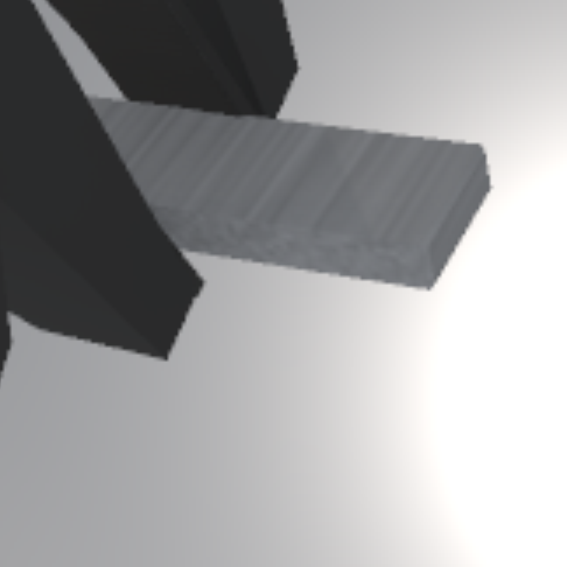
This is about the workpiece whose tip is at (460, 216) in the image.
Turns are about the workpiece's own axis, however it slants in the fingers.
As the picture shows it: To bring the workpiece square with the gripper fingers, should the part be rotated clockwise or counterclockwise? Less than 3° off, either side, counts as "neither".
Counterclockwise

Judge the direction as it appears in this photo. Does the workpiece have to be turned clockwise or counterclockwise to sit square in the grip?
Counterclockwise

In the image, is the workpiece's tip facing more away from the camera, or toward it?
Toward

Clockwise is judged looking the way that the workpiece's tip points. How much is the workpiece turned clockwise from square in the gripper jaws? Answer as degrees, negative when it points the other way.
-21

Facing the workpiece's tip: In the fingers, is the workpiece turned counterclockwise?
No
